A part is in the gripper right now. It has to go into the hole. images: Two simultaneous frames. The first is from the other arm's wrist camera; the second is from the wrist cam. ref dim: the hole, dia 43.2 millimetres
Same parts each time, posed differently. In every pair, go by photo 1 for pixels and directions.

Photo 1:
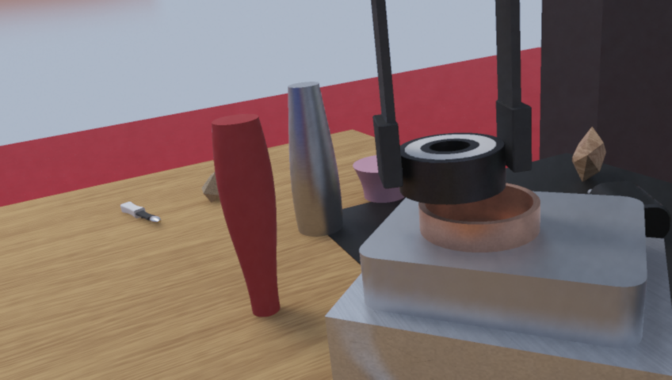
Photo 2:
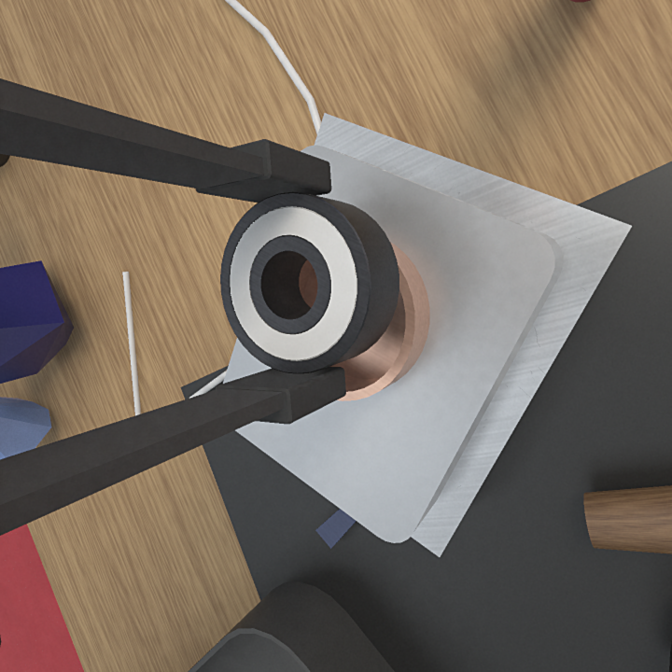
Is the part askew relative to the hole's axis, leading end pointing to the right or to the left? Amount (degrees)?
0.9 degrees right
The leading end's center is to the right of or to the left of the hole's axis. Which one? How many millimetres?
10.2 mm left
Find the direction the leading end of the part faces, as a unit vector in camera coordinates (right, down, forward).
[0.12, 0.94, 0.32]

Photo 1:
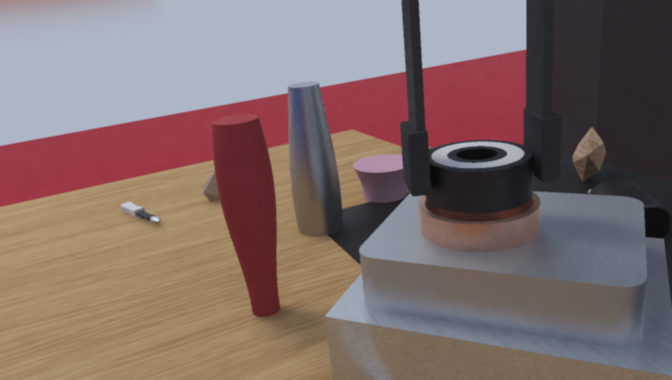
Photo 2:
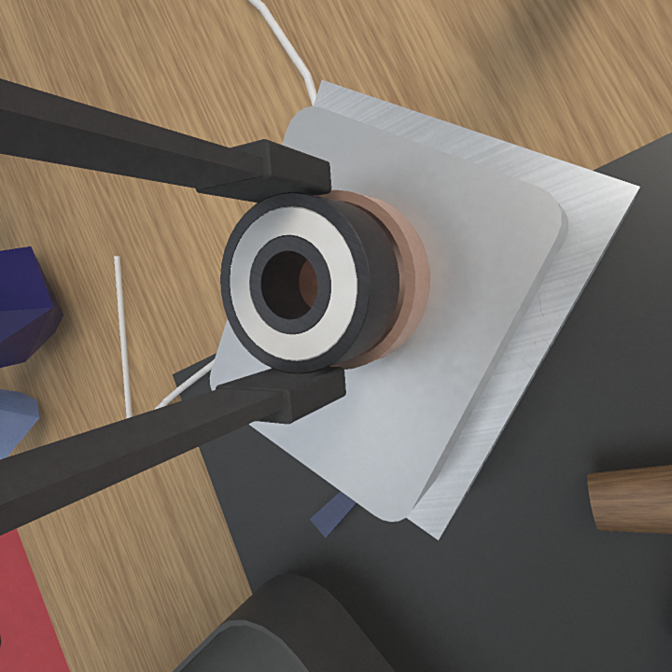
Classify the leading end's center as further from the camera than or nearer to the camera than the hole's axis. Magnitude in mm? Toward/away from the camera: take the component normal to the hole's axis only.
0.0 mm
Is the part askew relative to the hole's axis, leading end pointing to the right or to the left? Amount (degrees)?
0.0 degrees
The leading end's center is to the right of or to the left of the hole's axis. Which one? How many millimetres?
0.0 mm
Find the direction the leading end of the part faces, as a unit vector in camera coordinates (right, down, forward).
[0.10, 0.94, 0.33]

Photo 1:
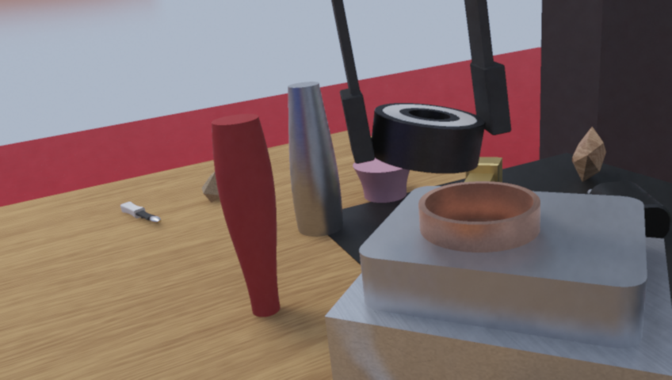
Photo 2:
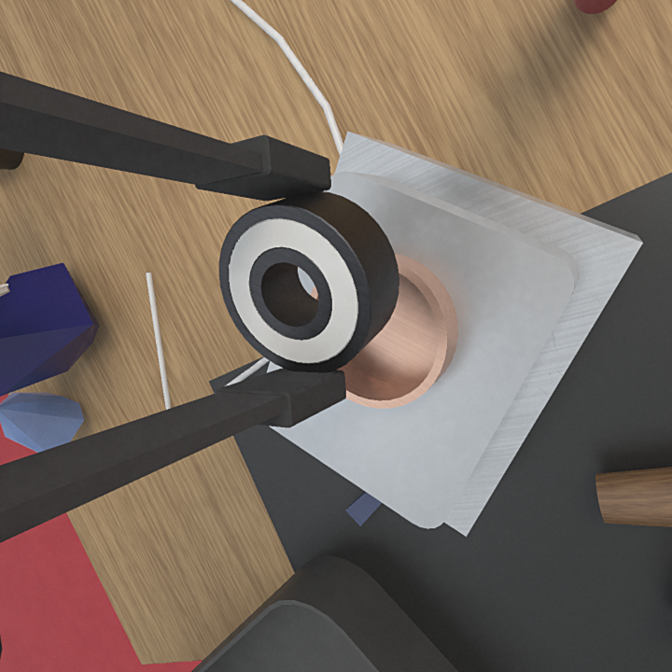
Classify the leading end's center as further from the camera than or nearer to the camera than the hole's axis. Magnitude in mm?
5.6 mm nearer
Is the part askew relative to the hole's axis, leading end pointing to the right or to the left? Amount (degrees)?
10.6 degrees left
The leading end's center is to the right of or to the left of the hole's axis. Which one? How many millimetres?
20.8 mm left
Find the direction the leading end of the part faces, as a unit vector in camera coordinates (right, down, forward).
[-0.08, 0.94, 0.34]

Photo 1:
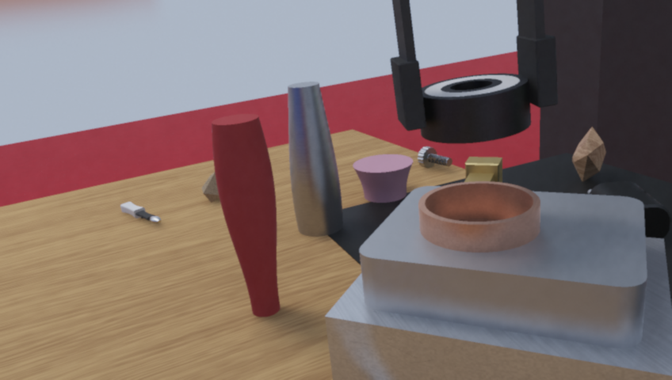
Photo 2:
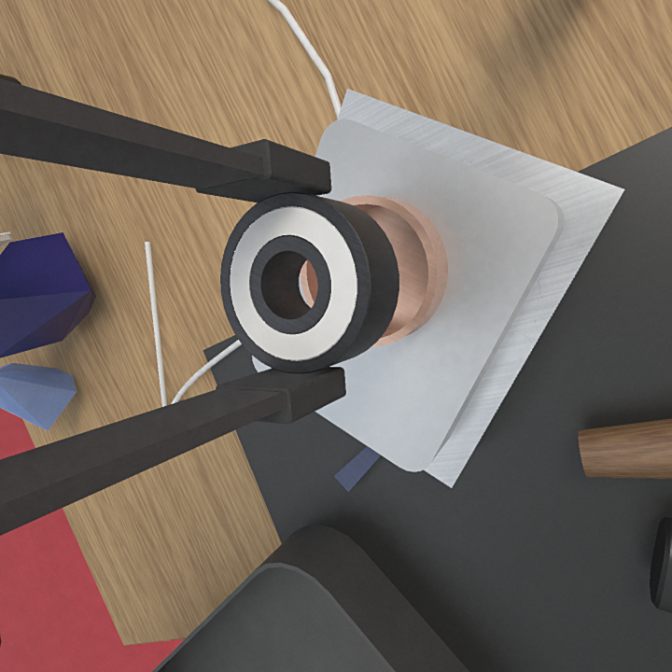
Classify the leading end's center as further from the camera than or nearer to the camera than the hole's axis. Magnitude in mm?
2.8 mm further
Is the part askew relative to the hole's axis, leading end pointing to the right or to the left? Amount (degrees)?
3.4 degrees right
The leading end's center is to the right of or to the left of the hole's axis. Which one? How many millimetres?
0.6 mm left
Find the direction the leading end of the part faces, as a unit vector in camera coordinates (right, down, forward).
[0.16, 0.93, 0.33]

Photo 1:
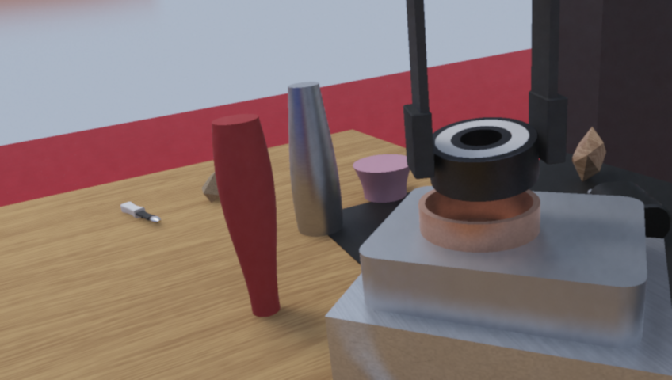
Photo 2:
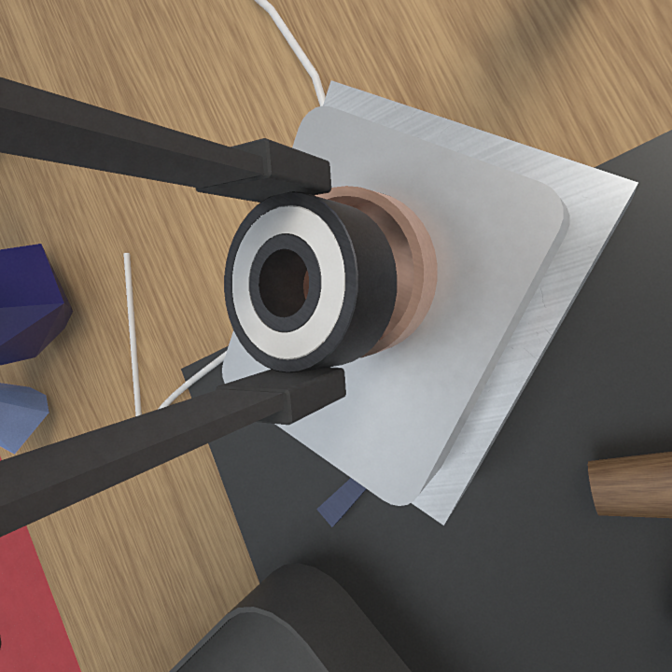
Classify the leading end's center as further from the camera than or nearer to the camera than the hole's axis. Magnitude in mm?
1.6 mm further
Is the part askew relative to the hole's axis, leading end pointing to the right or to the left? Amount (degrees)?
2.6 degrees right
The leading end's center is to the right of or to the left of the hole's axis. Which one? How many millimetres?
2.4 mm right
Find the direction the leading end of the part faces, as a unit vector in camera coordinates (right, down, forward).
[0.18, 0.87, 0.45]
